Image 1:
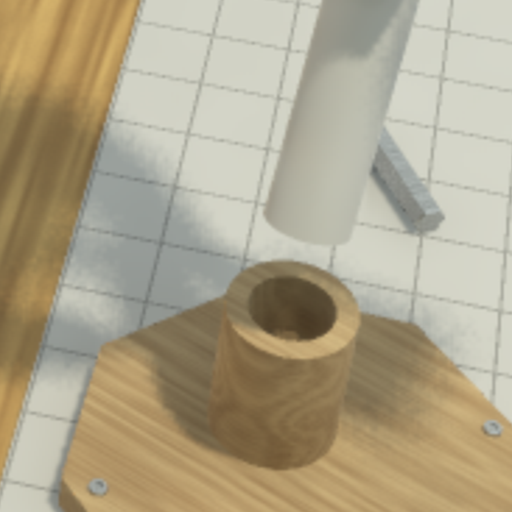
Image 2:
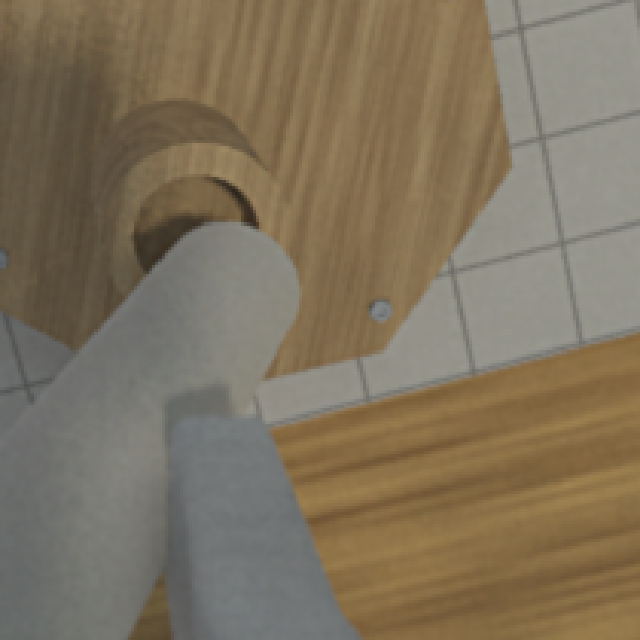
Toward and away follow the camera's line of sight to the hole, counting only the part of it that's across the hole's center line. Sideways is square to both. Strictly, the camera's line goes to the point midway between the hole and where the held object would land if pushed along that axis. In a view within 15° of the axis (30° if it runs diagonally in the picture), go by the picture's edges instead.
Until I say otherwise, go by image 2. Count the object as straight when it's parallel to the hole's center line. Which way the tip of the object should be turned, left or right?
It should be turned to the left.
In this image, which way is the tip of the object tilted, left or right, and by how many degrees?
Right, 18.5 degrees
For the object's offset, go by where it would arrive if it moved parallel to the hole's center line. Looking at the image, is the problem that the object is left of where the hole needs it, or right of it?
It's right of it.
